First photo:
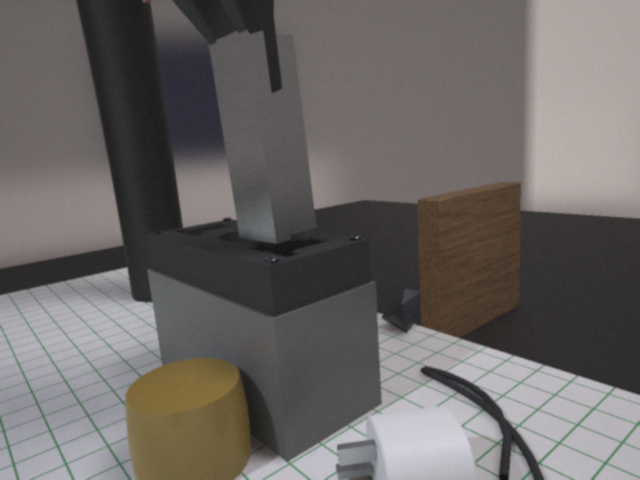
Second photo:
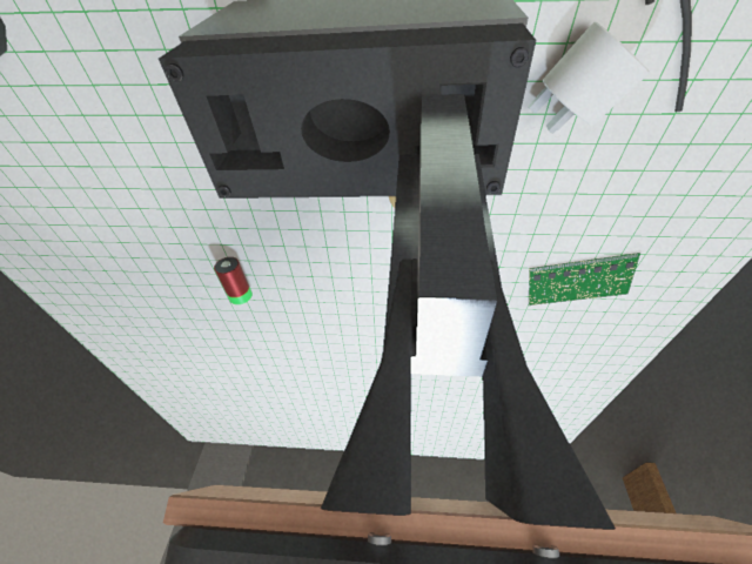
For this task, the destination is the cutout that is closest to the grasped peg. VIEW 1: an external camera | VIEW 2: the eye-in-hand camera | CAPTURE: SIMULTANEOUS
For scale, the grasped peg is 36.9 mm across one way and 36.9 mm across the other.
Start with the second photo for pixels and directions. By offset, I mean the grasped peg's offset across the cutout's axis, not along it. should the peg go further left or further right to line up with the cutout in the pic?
further right
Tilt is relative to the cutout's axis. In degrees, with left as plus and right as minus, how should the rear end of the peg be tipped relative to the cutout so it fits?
-2°
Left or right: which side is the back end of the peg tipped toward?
Left
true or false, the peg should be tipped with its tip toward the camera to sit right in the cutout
false
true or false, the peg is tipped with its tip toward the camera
true
